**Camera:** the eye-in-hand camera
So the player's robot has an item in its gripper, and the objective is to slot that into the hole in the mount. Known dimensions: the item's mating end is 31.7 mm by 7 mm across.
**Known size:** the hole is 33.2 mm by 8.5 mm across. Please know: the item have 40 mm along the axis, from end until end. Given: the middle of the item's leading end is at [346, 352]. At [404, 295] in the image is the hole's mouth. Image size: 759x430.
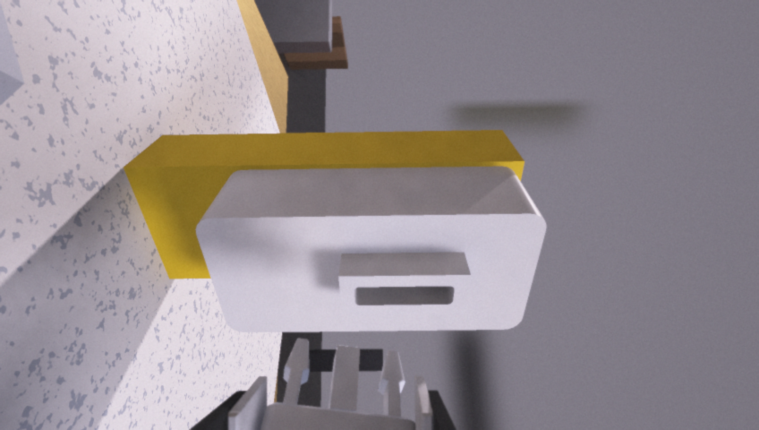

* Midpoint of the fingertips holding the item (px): [341, 422]
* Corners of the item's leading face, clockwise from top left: [297, 337], [399, 351], [393, 366], [295, 353]
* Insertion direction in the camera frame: [0.00, -0.55, 0.84]
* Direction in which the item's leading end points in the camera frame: [0.01, -0.56, 0.83]
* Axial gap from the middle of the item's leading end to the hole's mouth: 24.0 mm
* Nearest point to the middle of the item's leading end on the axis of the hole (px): [408, 356]
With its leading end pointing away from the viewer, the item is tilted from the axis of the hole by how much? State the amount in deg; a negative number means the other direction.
-1
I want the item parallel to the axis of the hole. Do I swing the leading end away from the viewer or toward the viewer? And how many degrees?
Away, 1°
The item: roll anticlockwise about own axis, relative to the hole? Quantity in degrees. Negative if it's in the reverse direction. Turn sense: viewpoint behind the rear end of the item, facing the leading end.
-12
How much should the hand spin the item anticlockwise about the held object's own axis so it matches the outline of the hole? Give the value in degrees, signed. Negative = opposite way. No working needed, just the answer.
12
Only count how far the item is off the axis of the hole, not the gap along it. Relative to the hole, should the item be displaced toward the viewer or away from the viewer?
Away from the viewer
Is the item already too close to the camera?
Yes
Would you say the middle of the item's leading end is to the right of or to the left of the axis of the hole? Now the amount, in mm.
Left, 17.5 mm
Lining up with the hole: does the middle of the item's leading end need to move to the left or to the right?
Right
